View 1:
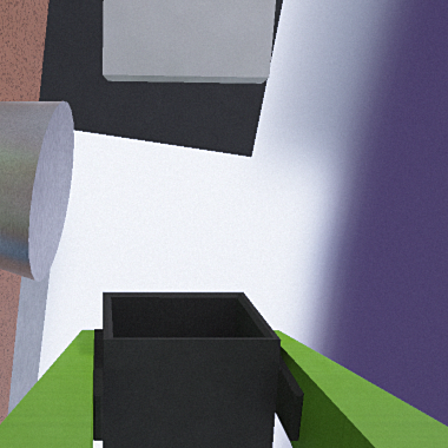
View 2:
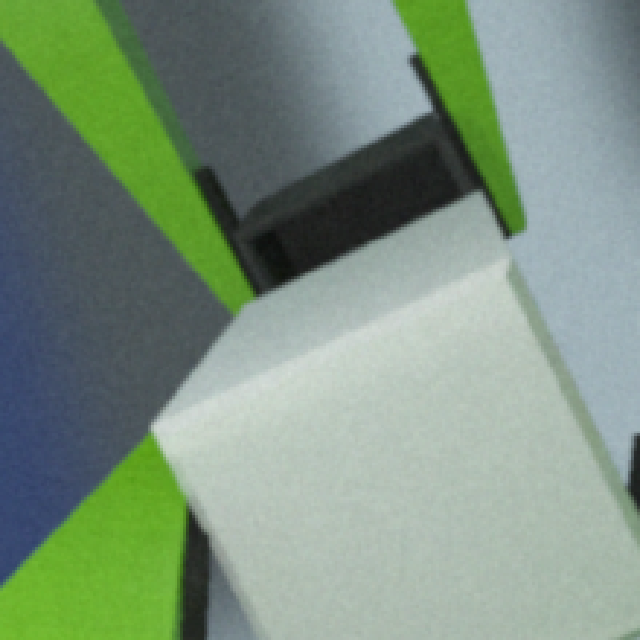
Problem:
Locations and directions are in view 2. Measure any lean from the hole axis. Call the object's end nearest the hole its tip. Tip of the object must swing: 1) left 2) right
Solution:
1

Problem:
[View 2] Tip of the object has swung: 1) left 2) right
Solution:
2

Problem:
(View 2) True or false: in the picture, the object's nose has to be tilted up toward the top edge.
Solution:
True

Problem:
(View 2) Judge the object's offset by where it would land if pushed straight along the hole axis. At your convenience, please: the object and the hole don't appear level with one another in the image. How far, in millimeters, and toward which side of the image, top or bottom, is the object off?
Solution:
Toward the bottom, 1.6 mm

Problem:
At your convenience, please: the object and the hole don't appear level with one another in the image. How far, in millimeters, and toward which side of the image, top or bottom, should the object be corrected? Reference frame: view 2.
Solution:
Toward the top, 1.6 mm

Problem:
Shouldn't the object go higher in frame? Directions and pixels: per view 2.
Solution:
Yes

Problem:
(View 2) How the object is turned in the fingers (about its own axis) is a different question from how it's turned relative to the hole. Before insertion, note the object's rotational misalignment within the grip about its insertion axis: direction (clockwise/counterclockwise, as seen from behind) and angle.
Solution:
Counterclockwise, 28.9°

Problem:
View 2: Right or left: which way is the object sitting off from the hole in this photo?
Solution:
right

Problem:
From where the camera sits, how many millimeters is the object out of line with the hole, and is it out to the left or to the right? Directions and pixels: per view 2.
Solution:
3.5 mm, to the right

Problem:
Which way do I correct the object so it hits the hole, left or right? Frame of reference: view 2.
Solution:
left
